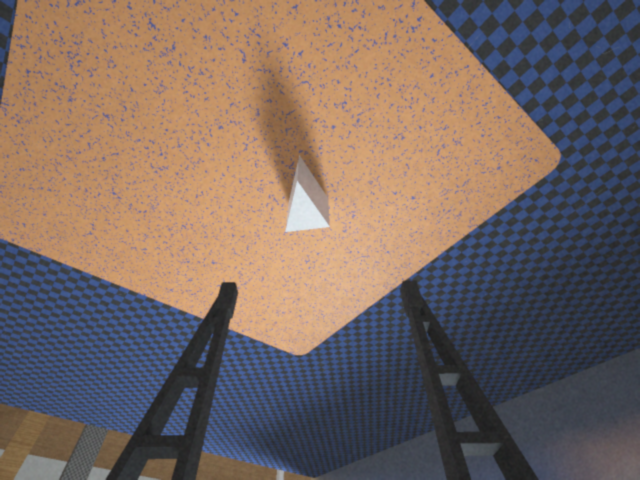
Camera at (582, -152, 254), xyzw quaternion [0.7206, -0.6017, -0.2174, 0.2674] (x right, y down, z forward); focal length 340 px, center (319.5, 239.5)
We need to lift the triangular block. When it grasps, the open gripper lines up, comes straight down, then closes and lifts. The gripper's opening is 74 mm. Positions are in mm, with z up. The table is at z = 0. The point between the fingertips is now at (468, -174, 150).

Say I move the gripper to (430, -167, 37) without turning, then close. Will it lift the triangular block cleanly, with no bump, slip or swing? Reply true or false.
true

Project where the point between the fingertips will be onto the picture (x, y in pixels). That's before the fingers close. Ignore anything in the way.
(301, 209)

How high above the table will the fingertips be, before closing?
37 mm

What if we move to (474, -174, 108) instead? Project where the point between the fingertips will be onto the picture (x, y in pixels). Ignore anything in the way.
(320, 221)

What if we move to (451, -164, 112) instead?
(296, 254)

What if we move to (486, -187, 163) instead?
(361, 285)

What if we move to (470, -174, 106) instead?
(319, 225)

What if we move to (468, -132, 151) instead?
(224, 277)

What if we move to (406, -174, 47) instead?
(304, 241)

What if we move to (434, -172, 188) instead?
(301, 403)

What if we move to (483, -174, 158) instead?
(325, 277)
